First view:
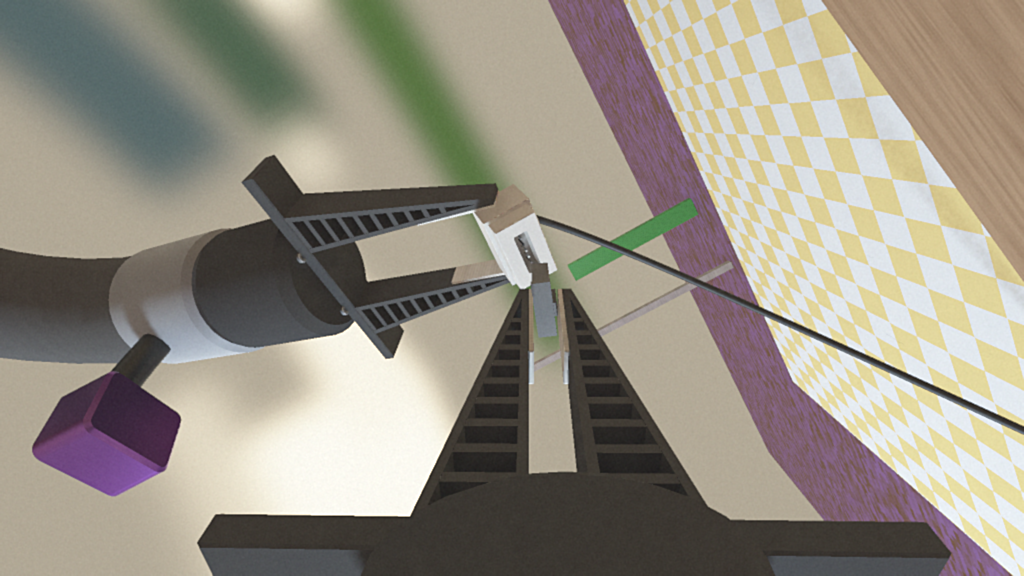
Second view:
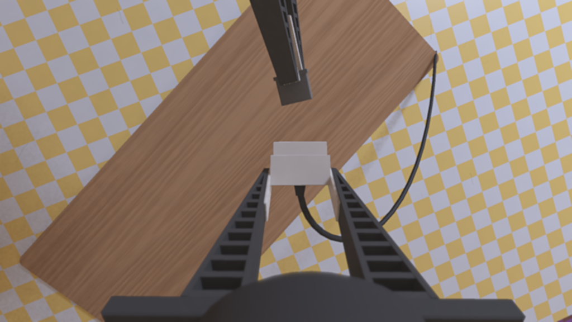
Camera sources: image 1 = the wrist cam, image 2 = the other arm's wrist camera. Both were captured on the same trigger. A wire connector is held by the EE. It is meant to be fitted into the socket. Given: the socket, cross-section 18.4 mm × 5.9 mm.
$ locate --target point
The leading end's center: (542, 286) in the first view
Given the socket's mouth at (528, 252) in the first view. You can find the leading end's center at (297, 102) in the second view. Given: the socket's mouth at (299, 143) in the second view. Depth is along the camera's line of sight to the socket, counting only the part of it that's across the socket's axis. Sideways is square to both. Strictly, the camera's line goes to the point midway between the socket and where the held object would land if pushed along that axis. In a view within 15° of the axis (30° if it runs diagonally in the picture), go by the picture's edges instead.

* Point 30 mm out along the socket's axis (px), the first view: (562, 293)
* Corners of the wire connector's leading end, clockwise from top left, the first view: (531, 263), (547, 261), (553, 308), (538, 309)
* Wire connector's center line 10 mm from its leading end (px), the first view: (543, 300)
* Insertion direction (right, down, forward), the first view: [-0.36, -0.51, 0.78]
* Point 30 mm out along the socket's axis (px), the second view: (299, 93)
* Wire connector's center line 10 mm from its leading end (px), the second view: (293, 84)
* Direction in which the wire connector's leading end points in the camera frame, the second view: [0.24, 0.94, 0.24]
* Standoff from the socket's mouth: 23 mm
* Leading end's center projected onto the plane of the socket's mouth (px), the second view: (297, 142)
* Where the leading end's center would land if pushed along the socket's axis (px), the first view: (517, 255)
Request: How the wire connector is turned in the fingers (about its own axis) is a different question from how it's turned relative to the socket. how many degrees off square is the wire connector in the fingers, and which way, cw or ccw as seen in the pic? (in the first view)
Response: 7° ccw
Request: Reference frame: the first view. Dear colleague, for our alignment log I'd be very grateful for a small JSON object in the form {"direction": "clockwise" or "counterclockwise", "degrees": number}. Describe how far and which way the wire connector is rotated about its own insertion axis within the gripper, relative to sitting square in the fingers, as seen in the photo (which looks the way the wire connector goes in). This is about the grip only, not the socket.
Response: {"direction": "counterclockwise", "degrees": 7}
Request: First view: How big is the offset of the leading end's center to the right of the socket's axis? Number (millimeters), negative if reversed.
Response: -4
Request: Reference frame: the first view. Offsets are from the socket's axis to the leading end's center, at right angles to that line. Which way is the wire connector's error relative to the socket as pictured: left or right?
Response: Left
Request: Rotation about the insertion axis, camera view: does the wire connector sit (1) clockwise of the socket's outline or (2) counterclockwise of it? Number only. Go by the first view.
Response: 1
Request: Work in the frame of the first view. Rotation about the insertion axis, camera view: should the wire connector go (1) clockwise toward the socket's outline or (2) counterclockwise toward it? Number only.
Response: 2
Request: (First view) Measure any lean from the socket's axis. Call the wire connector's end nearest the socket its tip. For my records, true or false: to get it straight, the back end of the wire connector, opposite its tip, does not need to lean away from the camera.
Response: False
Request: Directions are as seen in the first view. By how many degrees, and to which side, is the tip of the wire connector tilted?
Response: 15° to the right
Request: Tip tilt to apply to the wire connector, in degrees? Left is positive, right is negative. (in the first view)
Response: +15°
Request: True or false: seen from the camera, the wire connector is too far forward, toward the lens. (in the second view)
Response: True
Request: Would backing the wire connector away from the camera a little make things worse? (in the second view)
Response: No
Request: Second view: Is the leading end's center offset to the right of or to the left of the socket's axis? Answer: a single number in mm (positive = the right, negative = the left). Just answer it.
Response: -1
